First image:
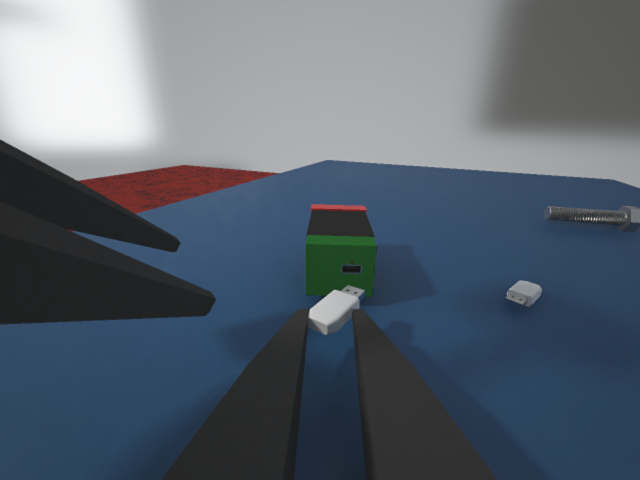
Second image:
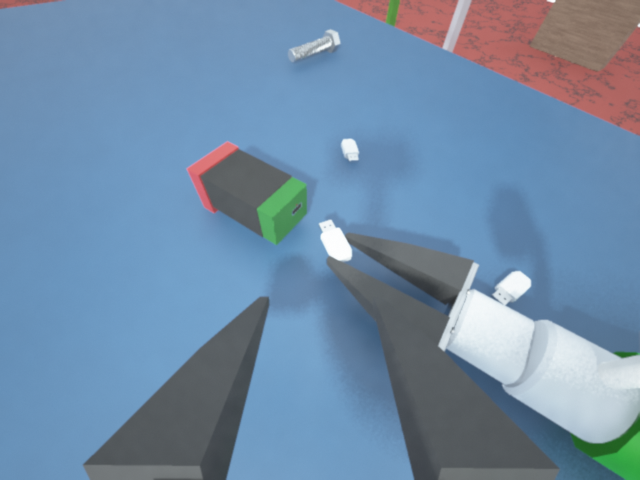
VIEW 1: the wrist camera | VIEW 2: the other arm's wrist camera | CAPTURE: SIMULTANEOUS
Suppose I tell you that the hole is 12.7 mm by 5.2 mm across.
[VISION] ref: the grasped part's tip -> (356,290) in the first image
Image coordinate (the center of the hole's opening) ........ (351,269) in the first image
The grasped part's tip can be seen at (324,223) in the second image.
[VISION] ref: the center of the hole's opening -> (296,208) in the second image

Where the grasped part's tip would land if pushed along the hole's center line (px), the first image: (352,268)
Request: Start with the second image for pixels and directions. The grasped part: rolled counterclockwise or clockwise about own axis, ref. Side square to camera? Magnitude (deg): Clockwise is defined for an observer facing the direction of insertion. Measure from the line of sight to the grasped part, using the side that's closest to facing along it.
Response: Hard to tell from this view: probably between 35 deg clockwise and 0 deg. A closer look or another angle would help.
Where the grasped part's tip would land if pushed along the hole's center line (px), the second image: (297,207)
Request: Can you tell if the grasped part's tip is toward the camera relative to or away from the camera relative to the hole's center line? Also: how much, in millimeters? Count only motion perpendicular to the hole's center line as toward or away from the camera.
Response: 0.0 mm
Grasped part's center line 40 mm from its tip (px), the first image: (317,325)
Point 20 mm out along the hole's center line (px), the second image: (314,218)
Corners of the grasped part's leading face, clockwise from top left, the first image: (347,284), (365,290), (364,296), (347,291)
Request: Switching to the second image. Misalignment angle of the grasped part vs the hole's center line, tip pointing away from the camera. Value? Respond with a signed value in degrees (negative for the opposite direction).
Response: 19
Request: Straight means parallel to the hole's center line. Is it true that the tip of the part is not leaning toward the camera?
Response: Yes
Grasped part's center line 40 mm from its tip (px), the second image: (344,259)
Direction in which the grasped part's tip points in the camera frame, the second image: [-0.38, -0.78, 0.50]
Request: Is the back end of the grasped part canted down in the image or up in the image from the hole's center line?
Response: Down
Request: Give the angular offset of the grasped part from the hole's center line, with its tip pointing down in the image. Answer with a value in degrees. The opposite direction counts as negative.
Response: -28
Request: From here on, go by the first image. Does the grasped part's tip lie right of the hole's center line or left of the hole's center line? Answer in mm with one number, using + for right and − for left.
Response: 1.0
